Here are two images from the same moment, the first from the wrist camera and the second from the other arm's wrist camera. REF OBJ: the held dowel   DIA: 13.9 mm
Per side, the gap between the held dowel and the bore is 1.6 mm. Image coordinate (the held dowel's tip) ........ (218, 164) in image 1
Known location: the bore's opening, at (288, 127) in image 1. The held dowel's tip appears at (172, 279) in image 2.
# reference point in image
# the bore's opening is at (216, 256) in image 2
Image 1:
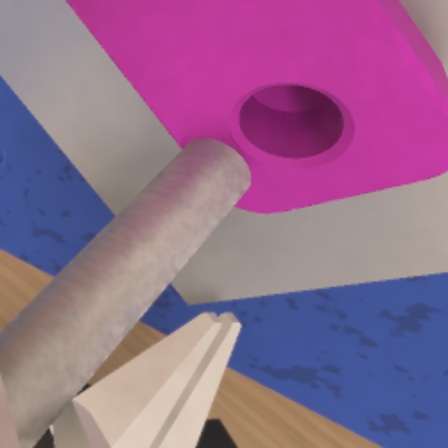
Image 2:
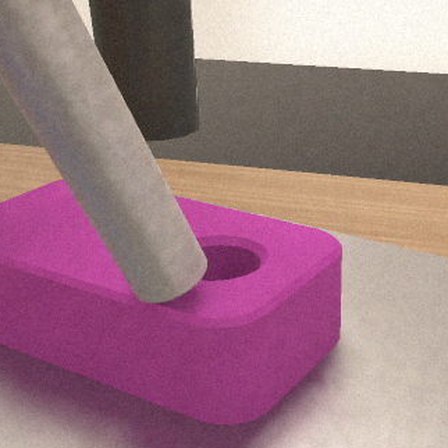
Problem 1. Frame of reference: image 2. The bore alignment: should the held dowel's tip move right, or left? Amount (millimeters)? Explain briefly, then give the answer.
Tip at (172, 279), bore at (216, 256)
Gap along the axis ≈ 2.3 mm
Pushed straight in, it lands at (174, 291)
Its miss has a component of 44.9 px left
Scale that way ≈ 5.45 px/mm
Offset = 44.9 / 5.45 = 8.2 mm
Final answer: 8.2 mm right
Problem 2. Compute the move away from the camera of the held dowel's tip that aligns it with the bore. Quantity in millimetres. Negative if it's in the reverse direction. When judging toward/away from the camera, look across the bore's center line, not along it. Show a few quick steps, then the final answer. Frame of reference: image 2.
Image 2: tip at (172, 279), bore at (216, 256)
Image 1: tip at (218, 164), bore at (288, 127)
Let g be the gap along the axis, d the offset away from image 2's camera, and s the offset to the right in image 2
s ≈ -8.2 mm
In image 2 it looks -3.5 mm out along the axis: 0.9 g + 0.43 d + 0.01 s = -3.5
In image 1 it looks 8.7 mm out along the axis: 0.58 g - 0.76 d + 0.28 s = 8.7
Solving: g = 2.3 mm, d = -12.7 mm
Final answer: 12.7
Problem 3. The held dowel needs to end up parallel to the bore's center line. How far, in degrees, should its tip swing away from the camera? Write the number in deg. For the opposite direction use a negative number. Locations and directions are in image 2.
-7
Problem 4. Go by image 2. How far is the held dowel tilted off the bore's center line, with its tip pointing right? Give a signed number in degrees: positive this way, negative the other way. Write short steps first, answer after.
Tip at (172, 279)
30 mm back along its center line: (87, 129)
If it were straight, that would be at (153, 107)
The difference has a component of 67.1 px left
At about 6.71 px/mm, that's 67.1 / 6.71 = 10.0 mm
Its tail end leans asin(10.0 / 30) = 19° that way, so its tip points right
Final answer: 19
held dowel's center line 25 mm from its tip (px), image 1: (150, 238)
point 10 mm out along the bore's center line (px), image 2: (212, 208)
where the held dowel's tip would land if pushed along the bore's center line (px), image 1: (219, 157)
